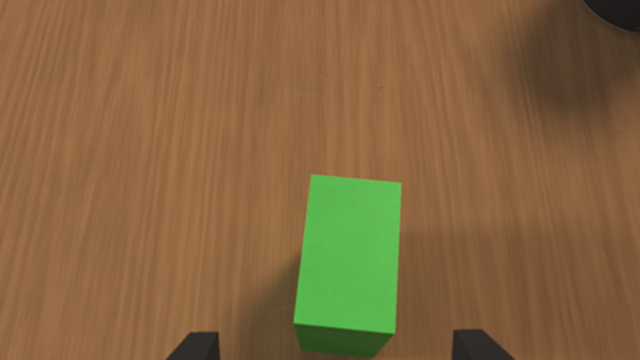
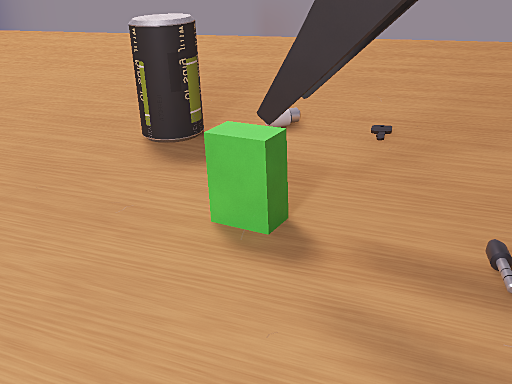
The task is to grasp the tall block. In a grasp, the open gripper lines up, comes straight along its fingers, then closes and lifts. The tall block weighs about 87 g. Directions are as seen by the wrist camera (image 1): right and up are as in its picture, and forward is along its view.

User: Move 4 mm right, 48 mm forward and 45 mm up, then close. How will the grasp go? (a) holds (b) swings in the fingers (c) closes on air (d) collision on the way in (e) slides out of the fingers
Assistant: a

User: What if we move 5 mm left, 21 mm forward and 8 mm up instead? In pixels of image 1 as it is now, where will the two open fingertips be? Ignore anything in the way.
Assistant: (215, 295) and (416, 293)

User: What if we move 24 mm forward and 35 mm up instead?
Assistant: (235, 200) and (432, 198)

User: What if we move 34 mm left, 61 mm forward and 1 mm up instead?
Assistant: (158, 292) and (316, 290)

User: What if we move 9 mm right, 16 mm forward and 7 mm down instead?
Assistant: (262, 352) and (470, 350)
